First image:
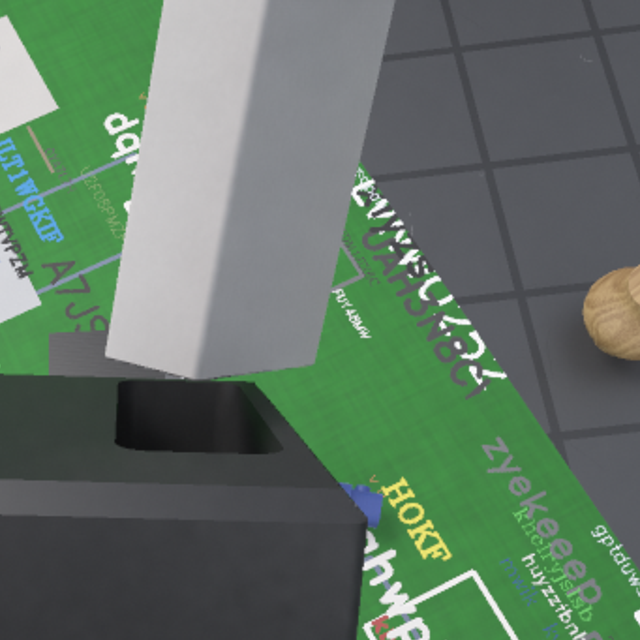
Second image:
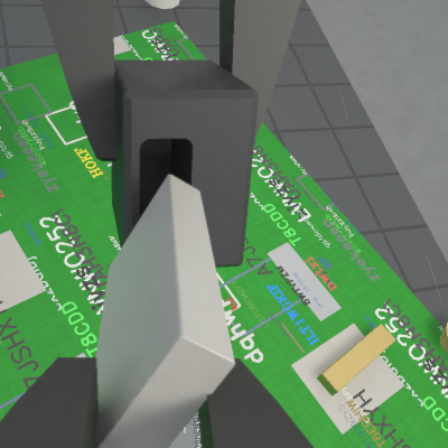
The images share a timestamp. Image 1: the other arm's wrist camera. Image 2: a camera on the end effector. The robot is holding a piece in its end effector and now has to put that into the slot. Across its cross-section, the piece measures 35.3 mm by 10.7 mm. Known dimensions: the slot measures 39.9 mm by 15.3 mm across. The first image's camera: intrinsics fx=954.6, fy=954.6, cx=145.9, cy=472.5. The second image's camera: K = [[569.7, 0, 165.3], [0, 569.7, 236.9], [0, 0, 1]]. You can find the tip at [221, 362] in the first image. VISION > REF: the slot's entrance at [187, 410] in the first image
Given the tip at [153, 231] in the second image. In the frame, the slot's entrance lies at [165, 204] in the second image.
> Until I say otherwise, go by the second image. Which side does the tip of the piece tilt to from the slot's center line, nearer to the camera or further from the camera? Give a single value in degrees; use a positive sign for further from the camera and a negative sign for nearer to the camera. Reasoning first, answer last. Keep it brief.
Tip at [153, 231]
50 mm back along its center line: [152, 328]
If it were straight, that would be at [185, 329]
The difference has a component of 10.4 px nearer to the camera
At about 3.81 px/mm, that's 10.4 / 3.81 = 2.7 mm
Its rear end leans asin(2.7 / 50) = 3° that way, so its tip points further from the camera
Final answer: 3
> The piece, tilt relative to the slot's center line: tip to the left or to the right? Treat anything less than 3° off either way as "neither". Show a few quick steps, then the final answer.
Tip at [153, 231]
50 mm back along its center line: [152, 328]
If it were straight, that would be at [185, 329]
The difference has a component of 30.1 px to the left
At about 4.66 px/mm, that's 30.1 / 4.66 = 6.5 mm
Its rear end leans asin(6.5 / 50) = 7° that way, so its tip points to the right
Final answer: Right
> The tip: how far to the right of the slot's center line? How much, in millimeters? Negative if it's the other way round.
-6.0
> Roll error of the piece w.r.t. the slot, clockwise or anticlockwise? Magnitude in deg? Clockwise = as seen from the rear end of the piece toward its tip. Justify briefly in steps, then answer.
Across its tip, its midline runs from [137, 222] to [168, 239]
Matched to the slot, that would run from [134, 230] to [171, 231]
So it's rolled about 30° clockwise
Final answer: Clockwise, 30°
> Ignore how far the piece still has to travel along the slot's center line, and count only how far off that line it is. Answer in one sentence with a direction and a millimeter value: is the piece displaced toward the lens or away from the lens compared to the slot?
It is displaced 4.9 mm away from the lens.
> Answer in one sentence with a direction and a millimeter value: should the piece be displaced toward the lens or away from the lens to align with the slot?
It should be displaced 4.9 mm toward the lens.
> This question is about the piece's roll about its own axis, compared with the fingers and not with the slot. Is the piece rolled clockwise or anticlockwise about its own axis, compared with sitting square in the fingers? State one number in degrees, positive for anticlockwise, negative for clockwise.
-30
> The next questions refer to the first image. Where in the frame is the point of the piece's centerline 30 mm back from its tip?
[276, 83]
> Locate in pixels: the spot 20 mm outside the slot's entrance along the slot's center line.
[196, 218]
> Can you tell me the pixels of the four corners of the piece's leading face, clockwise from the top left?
[101, 357], [239, 347], [315, 365], [196, 382]
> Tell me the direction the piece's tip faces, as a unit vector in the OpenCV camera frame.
[-0.17, 0.95, 0.25]
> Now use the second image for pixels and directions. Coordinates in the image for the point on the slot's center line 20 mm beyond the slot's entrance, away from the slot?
[176, 232]
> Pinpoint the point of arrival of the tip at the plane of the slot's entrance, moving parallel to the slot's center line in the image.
[151, 225]
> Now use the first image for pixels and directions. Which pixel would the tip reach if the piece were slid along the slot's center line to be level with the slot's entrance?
[219, 400]
